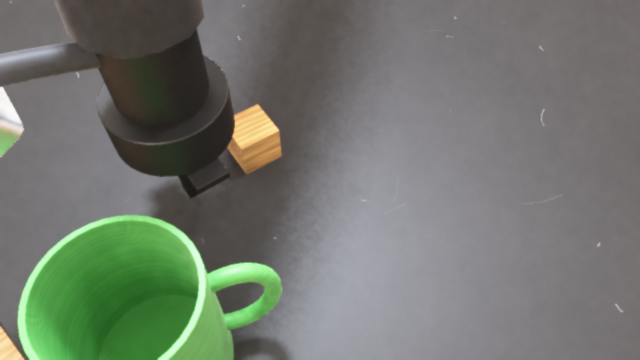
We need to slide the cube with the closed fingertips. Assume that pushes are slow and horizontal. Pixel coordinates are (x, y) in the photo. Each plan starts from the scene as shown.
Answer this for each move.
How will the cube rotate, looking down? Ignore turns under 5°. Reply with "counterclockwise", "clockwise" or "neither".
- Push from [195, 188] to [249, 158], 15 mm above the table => counterclockwise
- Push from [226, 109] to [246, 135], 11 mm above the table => neither
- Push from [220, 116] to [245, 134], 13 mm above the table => neither
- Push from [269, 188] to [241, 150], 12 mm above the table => clockwise
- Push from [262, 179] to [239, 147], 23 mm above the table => clockwise
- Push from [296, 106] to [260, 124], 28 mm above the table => neither
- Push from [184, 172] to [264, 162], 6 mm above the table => counterclockwise
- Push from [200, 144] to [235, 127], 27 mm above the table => clockwise
